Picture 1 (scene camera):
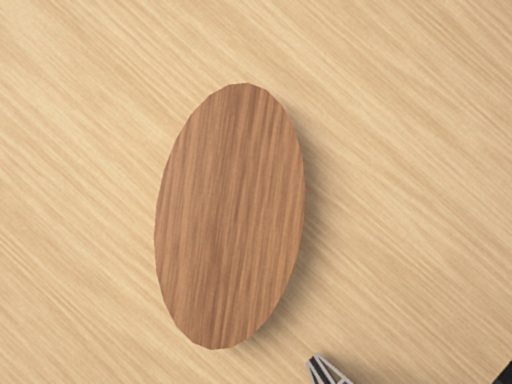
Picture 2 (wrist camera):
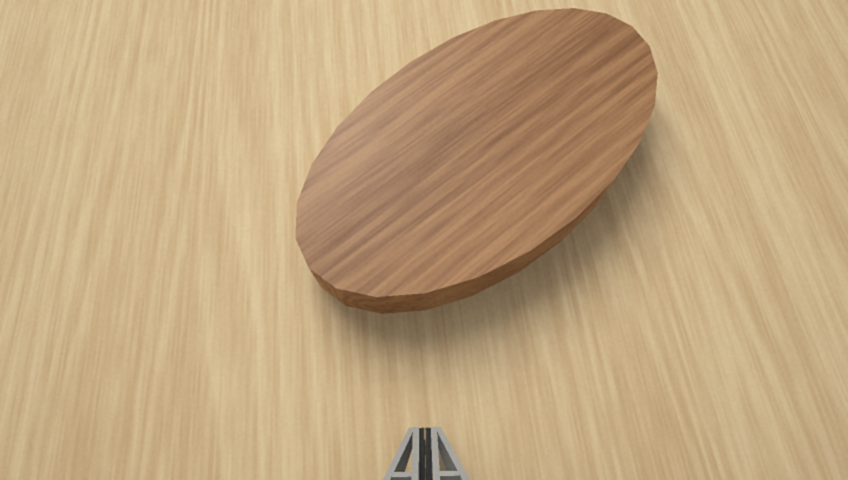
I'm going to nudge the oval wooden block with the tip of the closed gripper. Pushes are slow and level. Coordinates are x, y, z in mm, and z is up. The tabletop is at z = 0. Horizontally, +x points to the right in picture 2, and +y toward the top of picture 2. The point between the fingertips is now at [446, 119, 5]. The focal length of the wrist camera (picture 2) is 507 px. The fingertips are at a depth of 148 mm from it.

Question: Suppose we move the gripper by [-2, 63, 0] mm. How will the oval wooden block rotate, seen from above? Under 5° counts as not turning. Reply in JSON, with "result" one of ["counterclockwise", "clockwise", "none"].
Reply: {"result": "clockwise"}

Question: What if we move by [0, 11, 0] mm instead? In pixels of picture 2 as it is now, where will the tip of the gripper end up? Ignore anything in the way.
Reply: [424, 392]
